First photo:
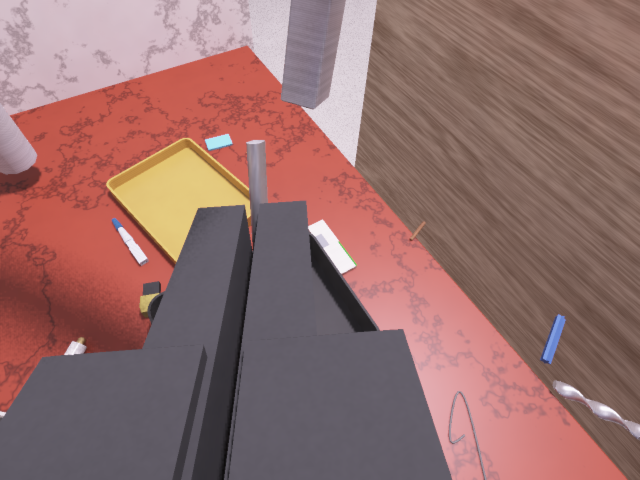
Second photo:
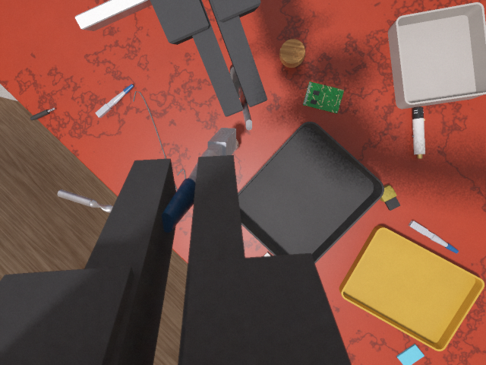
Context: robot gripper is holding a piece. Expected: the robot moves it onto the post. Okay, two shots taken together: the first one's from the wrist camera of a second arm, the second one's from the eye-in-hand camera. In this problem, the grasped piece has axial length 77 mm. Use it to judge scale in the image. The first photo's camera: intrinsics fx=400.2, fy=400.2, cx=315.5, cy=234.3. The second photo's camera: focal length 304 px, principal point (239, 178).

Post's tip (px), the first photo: (255, 141)
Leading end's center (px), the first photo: (305, 99)
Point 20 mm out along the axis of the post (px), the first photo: (250, 38)
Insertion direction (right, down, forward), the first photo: [0.00, 0.93, 0.38]
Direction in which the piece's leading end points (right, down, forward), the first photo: [-0.16, 0.79, 0.59]
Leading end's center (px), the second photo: (228, 138)
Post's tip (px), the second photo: (249, 125)
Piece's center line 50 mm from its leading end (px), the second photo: (198, 178)
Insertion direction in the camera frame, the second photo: [-0.07, -0.55, 0.83]
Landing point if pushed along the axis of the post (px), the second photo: (227, 130)
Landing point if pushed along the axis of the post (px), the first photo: (305, 142)

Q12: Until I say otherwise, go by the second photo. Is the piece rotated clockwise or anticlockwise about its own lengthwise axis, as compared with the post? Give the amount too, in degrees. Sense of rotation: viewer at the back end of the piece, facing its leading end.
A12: Clockwise, 2°

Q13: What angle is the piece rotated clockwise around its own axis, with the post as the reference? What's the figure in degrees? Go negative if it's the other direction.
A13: 2

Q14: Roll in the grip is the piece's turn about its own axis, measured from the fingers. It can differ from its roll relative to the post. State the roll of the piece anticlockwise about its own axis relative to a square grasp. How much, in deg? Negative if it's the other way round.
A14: -3

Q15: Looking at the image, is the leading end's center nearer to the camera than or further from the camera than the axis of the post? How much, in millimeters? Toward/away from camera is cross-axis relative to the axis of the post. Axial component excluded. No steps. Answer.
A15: Further, 0.9 mm

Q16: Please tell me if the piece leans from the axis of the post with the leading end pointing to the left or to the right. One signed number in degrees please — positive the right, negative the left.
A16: 11

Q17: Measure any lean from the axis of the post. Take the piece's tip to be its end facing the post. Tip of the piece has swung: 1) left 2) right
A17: 2

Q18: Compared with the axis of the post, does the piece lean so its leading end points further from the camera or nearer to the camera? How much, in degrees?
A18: Further, 13°

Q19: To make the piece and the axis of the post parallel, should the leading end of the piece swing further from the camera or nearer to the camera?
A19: Nearer

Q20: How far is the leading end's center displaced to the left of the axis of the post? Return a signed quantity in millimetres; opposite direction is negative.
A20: 10.7

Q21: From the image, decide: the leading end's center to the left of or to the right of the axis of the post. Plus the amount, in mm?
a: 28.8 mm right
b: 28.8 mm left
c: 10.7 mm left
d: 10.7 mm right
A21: c
